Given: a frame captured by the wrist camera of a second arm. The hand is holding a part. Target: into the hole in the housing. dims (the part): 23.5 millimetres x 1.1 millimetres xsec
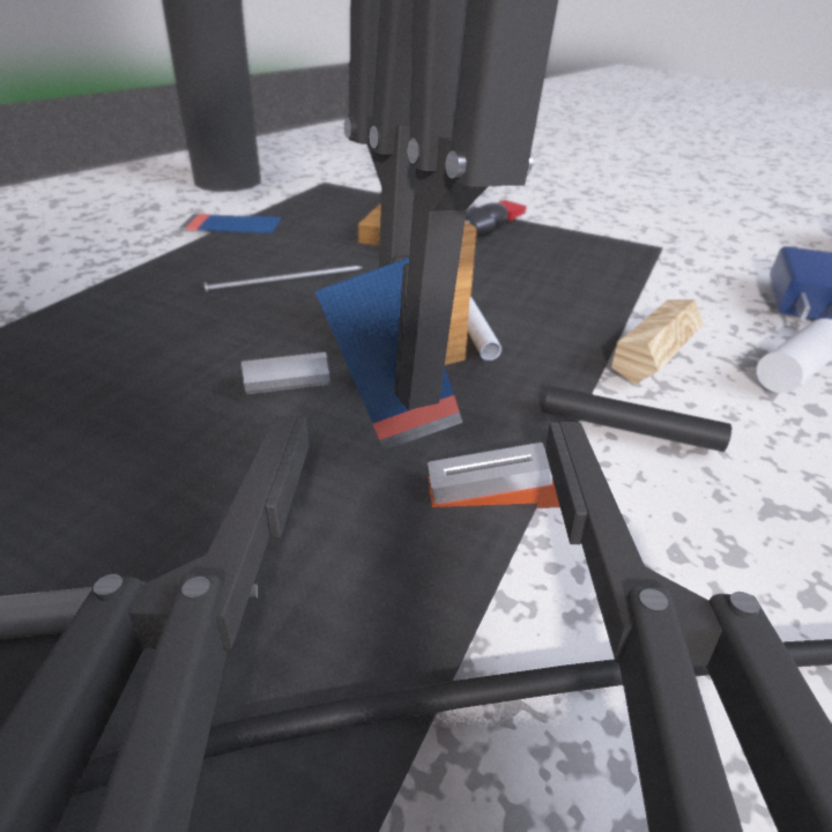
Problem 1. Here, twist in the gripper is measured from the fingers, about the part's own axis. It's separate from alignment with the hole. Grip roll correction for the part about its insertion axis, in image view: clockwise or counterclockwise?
counterclockwise
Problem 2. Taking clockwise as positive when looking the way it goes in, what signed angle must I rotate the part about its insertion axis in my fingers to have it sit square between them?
-17°
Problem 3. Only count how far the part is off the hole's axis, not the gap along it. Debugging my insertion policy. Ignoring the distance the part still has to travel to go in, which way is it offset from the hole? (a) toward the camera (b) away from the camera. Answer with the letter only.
b
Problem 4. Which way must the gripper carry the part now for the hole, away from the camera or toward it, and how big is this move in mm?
Toward the camera, 6.6 mm.
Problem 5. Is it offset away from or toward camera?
Away
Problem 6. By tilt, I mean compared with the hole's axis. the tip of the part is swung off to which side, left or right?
right
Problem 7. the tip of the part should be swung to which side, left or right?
left
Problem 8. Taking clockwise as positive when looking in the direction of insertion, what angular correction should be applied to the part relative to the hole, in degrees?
6°
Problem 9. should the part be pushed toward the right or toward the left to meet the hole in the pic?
toward the right
